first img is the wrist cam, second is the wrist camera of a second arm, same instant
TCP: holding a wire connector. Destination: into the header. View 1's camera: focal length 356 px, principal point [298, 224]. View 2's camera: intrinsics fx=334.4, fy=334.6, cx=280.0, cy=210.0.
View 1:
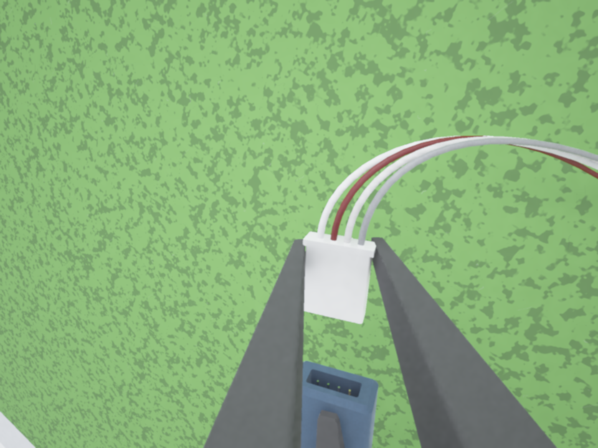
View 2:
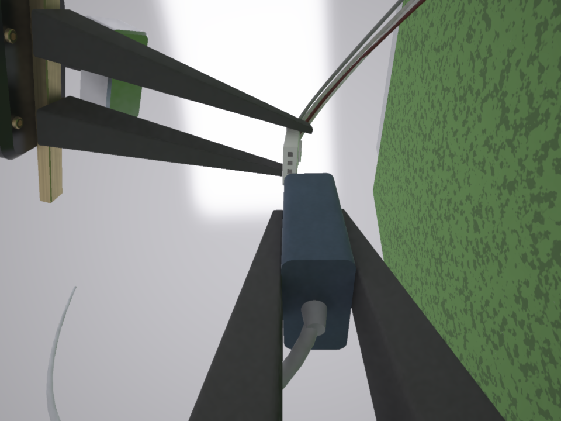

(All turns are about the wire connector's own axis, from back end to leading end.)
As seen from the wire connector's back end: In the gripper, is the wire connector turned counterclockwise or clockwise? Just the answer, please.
Clockwise

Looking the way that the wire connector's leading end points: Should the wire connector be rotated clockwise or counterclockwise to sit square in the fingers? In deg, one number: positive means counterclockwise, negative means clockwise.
16.5

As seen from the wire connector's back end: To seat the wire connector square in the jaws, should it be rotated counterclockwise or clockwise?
Counterclockwise

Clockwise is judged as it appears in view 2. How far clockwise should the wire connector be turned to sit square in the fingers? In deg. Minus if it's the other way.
16.5
